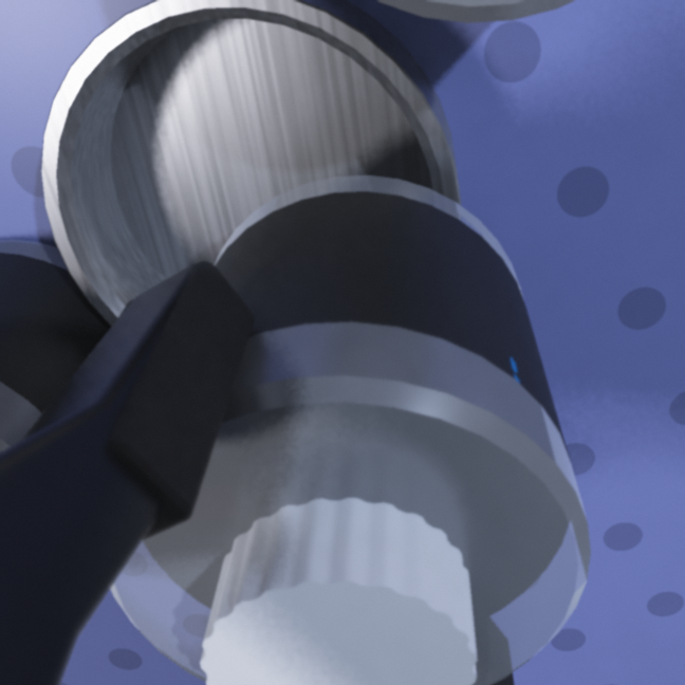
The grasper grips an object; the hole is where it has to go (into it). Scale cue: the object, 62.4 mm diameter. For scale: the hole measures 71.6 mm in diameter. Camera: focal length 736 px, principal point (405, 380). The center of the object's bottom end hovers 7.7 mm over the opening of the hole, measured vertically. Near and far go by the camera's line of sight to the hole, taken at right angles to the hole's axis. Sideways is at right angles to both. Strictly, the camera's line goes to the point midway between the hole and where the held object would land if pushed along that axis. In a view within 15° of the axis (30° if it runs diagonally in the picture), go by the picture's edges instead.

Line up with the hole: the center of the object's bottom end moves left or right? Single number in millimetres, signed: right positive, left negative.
-27.2

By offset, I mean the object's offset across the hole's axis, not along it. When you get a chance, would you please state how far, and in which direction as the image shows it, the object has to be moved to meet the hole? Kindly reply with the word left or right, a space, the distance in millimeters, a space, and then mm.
left 27.2 mm

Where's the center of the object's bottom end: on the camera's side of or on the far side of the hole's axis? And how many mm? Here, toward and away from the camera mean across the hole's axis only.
9.5 mm to the far side

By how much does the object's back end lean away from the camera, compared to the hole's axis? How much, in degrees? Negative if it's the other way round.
2.1

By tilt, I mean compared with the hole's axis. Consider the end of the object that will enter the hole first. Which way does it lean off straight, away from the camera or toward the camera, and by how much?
Toward the camera, 2.1°

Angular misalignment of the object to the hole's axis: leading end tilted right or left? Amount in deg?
2.5° left

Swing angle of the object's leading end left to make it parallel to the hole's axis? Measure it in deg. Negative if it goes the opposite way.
-2.5

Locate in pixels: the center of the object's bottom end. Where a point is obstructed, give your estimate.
(365, 324)

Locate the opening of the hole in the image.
(253, 222)

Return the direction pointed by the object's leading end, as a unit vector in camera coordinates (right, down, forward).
[-0.01, -0.57, 0.82]

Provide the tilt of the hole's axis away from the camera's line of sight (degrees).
23.5

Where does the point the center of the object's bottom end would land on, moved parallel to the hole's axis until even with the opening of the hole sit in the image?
(368, 307)

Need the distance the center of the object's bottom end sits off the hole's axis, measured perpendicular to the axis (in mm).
28.8
